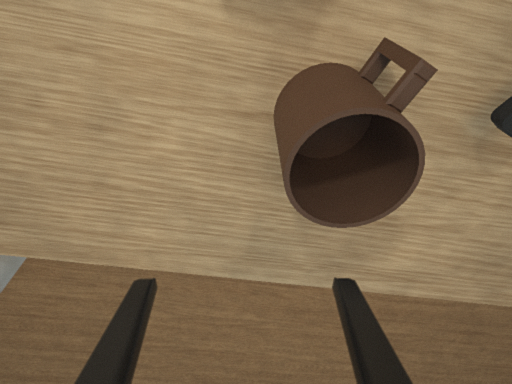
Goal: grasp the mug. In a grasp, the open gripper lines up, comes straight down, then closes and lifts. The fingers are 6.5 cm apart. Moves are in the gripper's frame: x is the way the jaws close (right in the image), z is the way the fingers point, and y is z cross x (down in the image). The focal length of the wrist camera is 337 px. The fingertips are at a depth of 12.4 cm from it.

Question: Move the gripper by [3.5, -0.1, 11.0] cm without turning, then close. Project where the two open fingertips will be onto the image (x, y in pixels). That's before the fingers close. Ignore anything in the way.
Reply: [250, 144] and [351, 145]

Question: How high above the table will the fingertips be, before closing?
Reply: 6.8 cm

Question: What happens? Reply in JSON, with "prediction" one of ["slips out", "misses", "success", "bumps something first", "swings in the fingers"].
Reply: {"prediction": "success"}

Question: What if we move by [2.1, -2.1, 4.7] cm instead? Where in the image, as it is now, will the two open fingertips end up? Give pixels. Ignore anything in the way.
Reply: [220, 168] and [364, 169]

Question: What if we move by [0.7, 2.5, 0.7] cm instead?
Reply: [185, 310] and [337, 309]
